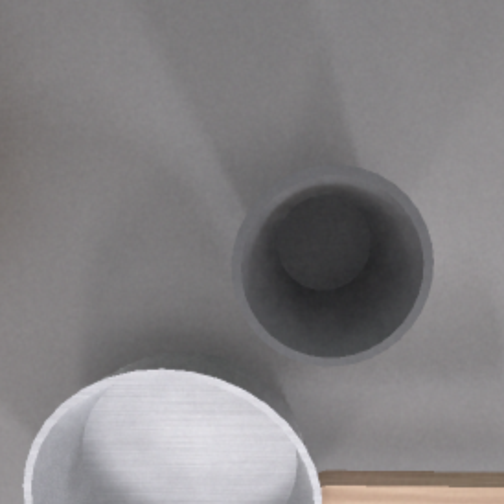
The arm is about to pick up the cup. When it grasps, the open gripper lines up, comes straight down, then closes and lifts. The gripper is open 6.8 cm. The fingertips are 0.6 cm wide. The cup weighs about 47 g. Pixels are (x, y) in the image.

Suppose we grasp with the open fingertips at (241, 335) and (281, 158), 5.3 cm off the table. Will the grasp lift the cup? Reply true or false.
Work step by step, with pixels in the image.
Way in: clear.
The fingers overlap it by 1.8 cm from their tips.
They meet a corner or a slope.
That's too steep for friction to hold.
Answer: false
